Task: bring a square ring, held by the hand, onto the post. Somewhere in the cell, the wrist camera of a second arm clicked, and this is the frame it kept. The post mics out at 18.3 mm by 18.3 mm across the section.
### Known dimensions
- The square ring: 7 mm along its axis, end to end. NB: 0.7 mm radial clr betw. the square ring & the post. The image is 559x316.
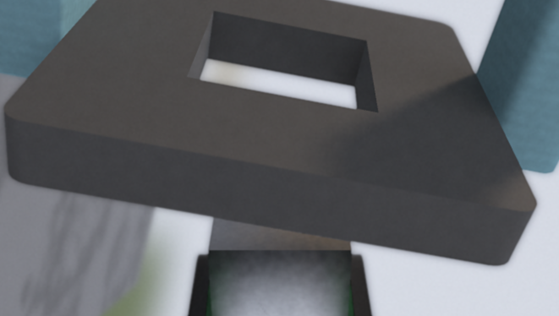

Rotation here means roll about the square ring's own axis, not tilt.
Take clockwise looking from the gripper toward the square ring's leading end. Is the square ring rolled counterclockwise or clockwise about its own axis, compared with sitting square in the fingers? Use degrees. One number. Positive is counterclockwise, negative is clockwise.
0

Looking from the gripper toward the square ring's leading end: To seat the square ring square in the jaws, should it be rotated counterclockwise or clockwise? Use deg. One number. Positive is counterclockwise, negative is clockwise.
0

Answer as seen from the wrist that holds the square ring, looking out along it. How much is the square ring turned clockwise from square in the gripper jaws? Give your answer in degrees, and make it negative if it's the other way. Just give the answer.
0
